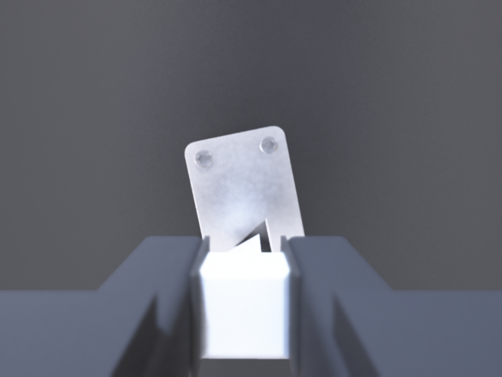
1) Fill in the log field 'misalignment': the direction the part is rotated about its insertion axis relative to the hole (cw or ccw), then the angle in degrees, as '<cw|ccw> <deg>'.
cw 12
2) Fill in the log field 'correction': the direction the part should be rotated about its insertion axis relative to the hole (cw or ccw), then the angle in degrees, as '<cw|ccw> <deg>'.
ccw 12
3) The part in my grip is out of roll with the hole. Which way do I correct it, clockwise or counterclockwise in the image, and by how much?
Counterclockwise, by 12°.
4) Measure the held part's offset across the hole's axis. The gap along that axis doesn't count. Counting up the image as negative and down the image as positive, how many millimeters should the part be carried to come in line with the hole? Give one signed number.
-1.0 mm
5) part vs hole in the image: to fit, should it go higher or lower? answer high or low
high
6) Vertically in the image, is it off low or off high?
Low
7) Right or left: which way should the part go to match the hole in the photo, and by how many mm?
Right, 3.2 mm
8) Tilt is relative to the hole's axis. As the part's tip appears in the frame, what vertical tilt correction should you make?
Tip tilted up
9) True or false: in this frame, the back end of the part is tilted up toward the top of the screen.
True
